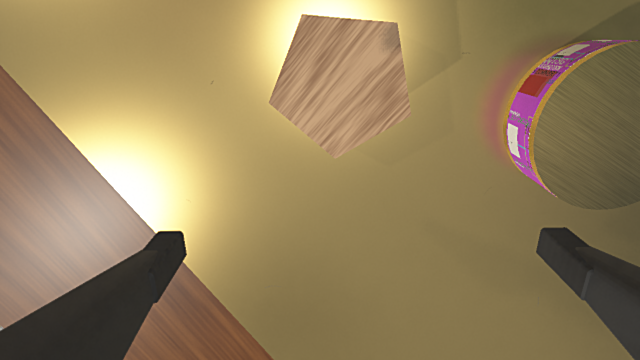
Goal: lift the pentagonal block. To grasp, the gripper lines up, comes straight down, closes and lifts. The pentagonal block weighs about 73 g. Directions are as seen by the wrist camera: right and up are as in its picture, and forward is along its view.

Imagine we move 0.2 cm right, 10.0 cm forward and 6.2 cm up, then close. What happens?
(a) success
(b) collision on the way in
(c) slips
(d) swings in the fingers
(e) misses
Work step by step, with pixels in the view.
Open fingertips: (253, 100) and (438, 98)
Their height above the table: 1.0 cm
Way in: clear.
The fingers overlap it by 3.0 cm from their tips.
Width at the pads: 6.7 cm
Once gripped, the pads press on it about 20° from head-on.
Weight: about 73 g
Center of mass: (340, 80), 1.2 cm horizontally from the middle of where it's gripped
The pads can hold that.
Answer: a
